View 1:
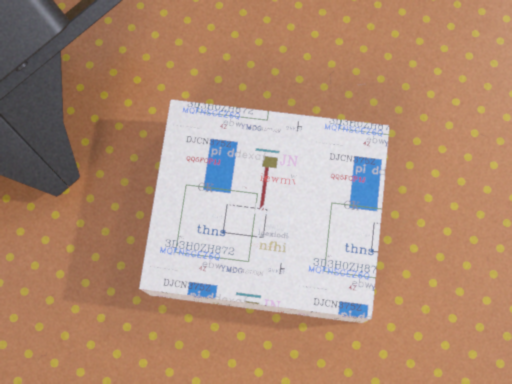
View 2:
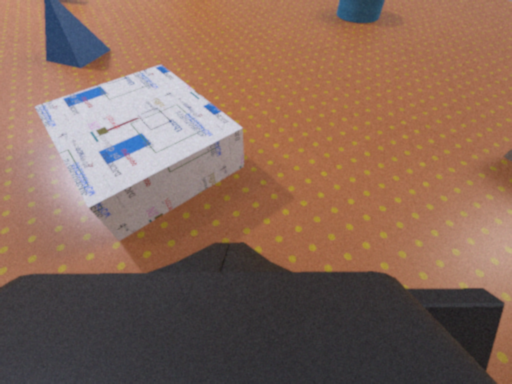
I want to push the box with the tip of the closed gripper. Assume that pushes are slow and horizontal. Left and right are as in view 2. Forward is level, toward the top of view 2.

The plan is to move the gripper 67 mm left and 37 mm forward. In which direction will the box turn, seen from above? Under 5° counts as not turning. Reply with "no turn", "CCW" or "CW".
CW

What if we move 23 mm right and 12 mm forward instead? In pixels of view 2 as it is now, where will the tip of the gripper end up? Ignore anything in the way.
[284, 222]

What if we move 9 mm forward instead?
[231, 229]
